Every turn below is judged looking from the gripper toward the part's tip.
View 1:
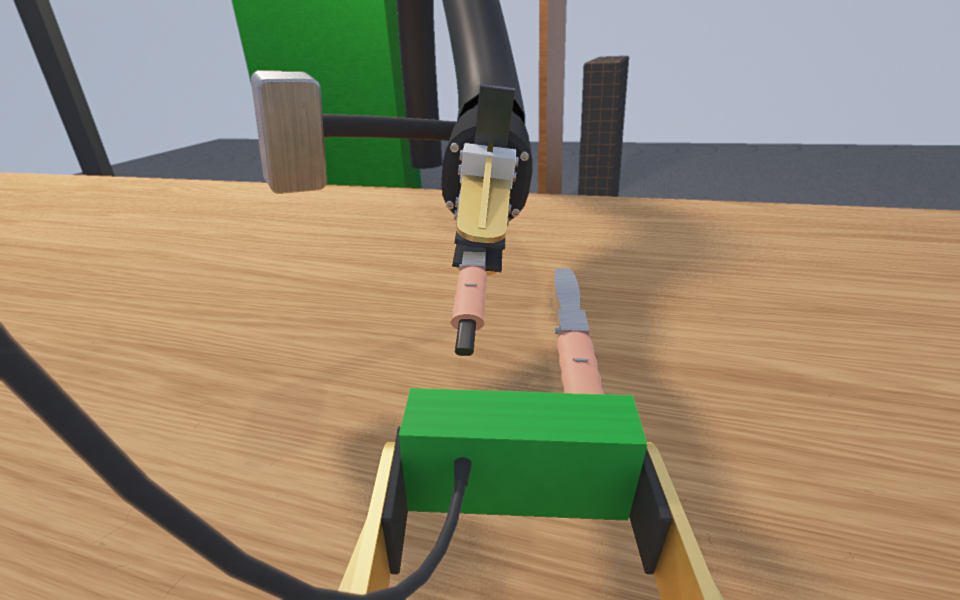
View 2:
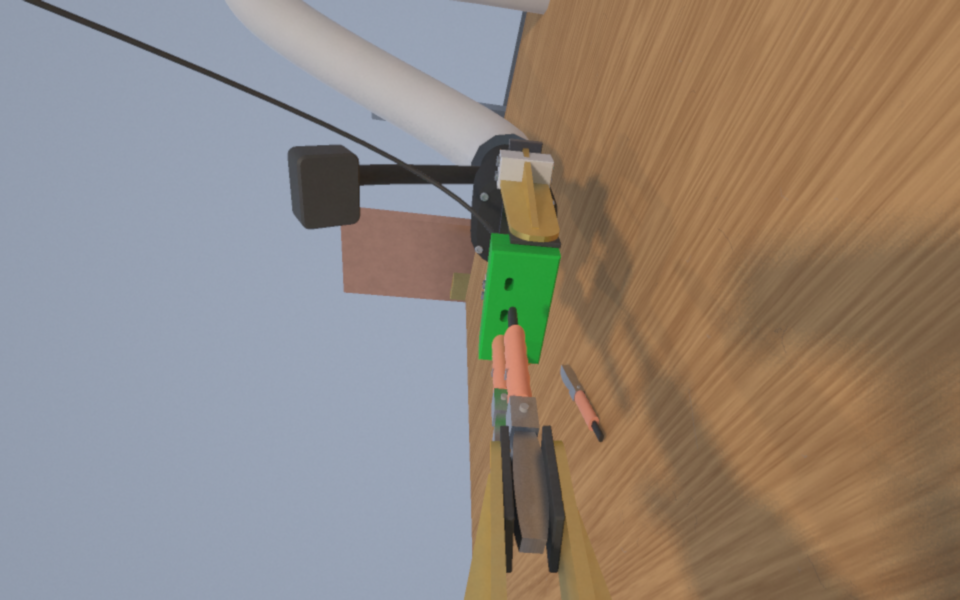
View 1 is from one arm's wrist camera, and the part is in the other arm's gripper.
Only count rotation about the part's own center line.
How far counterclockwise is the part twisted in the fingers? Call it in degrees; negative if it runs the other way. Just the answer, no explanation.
-6
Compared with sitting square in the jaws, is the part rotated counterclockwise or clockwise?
Clockwise
